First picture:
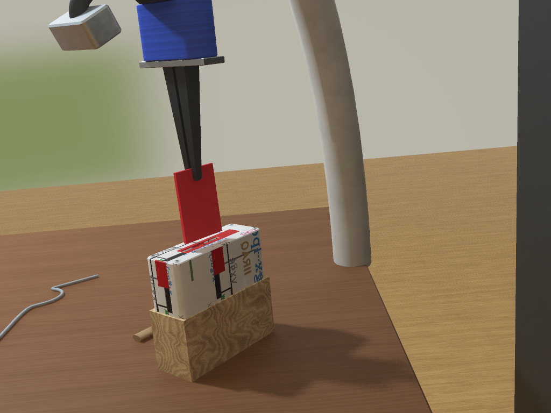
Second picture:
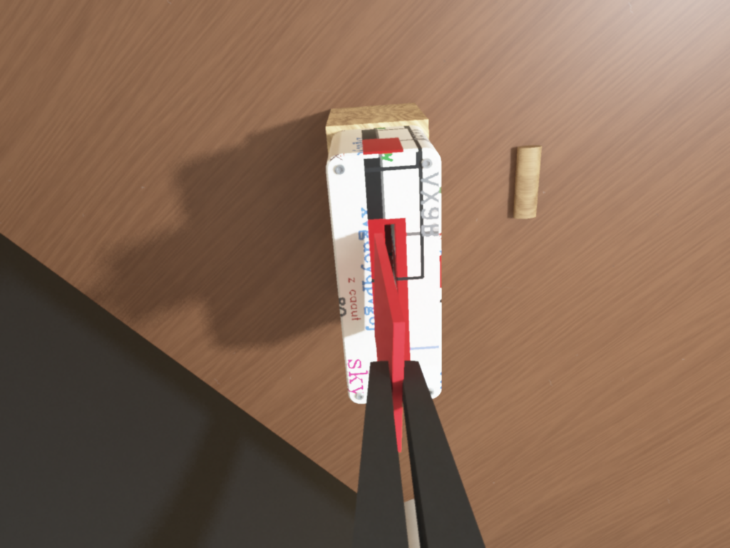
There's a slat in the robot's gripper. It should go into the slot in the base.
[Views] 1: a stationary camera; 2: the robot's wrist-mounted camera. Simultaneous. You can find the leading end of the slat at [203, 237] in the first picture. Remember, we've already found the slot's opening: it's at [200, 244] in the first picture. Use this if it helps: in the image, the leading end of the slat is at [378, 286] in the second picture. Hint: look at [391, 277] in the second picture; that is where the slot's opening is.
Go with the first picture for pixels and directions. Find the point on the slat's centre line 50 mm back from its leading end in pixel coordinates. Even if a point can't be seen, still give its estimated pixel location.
[196, 187]
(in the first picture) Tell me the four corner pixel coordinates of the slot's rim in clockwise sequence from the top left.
[181, 250], [215, 236], [218, 237], [184, 251]
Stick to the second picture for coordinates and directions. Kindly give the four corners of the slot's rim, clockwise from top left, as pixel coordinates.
[384, 225], [394, 224], [398, 325], [389, 325]
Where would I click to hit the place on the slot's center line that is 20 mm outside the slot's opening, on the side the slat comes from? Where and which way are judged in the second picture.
[394, 299]
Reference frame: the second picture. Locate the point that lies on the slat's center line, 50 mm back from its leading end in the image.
[390, 355]
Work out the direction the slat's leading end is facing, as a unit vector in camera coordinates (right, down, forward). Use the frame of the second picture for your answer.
[-0.06, -0.43, 0.90]
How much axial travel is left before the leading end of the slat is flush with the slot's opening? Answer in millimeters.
7.9 mm
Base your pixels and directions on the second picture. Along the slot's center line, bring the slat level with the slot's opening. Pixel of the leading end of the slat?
[377, 278]
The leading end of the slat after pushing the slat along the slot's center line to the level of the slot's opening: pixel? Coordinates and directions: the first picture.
[204, 244]
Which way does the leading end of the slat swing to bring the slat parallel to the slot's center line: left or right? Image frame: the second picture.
Right
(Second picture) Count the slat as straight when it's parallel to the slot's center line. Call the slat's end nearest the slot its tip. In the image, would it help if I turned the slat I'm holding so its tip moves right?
Yes
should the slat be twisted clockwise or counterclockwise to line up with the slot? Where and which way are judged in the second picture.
counterclockwise
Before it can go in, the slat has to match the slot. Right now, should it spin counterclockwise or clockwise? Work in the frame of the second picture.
counterclockwise
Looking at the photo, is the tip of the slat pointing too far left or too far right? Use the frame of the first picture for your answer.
It's pointing too far right.
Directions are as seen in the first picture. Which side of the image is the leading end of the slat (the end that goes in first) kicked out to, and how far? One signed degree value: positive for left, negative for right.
-2°
